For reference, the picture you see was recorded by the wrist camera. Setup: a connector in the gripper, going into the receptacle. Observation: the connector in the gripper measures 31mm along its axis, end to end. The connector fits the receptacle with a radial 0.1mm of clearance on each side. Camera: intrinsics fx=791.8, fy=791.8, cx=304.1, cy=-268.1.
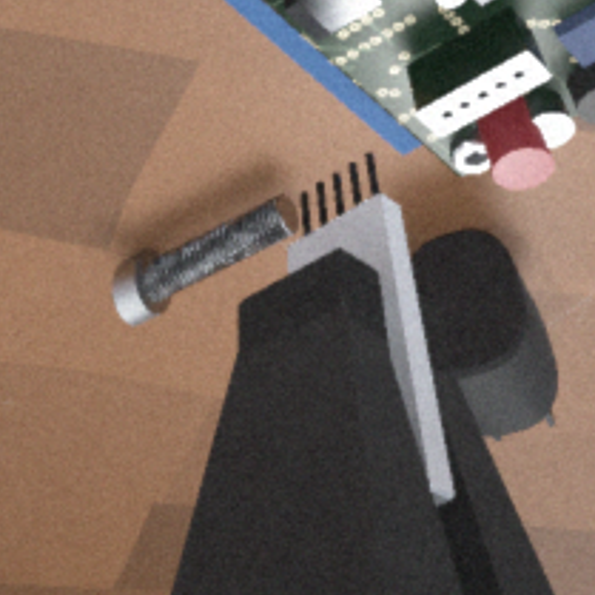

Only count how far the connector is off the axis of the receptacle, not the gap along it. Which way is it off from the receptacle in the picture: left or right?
Left

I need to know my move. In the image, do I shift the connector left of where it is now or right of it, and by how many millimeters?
Right of it, 19.0 mm

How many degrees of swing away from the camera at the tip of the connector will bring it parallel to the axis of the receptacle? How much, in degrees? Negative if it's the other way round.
+2

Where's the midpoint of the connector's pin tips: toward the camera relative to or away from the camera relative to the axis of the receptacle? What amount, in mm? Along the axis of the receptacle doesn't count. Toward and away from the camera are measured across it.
Away, 6.2 mm

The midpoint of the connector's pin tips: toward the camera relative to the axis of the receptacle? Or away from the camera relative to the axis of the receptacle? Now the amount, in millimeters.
Away, 6.2 mm

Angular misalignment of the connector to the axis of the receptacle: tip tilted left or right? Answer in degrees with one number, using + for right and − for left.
-1

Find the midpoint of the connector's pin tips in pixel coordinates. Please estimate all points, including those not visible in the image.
(336,174)

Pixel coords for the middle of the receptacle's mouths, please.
(482,95)

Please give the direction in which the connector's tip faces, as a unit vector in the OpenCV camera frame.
[-0.08, -0.46, 0.88]

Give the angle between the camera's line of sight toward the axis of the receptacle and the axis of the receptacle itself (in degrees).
53 degrees

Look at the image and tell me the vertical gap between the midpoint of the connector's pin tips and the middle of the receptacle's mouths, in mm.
2.1 mm

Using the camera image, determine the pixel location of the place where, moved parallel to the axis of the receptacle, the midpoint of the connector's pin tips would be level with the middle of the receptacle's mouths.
(334,157)
